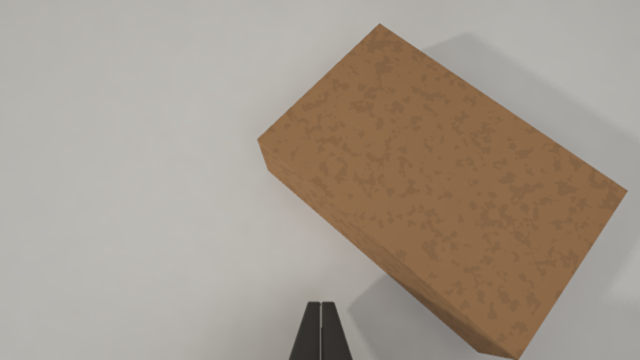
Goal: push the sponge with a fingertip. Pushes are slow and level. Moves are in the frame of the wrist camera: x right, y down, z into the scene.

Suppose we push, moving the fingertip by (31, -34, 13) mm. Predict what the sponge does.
It slides along with almost no turn.

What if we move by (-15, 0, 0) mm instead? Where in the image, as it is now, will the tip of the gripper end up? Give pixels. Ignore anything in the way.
(275, 311)

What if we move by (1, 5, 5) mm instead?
(323, 320)
